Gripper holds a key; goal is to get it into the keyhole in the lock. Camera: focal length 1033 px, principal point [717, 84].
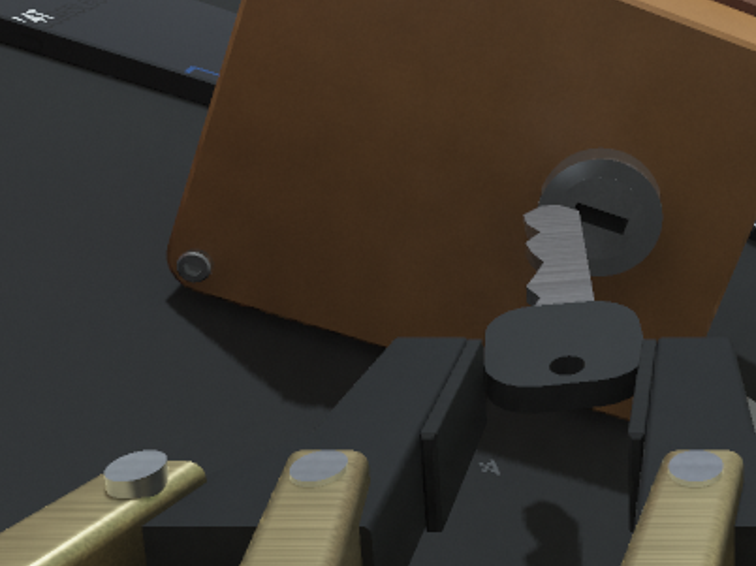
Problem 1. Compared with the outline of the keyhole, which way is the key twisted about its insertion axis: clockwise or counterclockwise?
It's twisted counterclockwise.
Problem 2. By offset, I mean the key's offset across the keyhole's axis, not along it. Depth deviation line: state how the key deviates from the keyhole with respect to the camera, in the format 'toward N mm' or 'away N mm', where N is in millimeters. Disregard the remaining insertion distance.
toward 4.0 mm
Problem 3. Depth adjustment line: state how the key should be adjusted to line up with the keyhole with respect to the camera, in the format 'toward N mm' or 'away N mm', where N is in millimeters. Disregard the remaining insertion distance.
away 4.0 mm
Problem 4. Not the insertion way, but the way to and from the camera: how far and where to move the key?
4.0 mm farther from the camera
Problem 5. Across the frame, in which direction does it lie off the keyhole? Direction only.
left
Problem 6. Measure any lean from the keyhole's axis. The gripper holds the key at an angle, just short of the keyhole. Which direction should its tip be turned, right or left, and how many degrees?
Right, 6 degrees
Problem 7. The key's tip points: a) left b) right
a
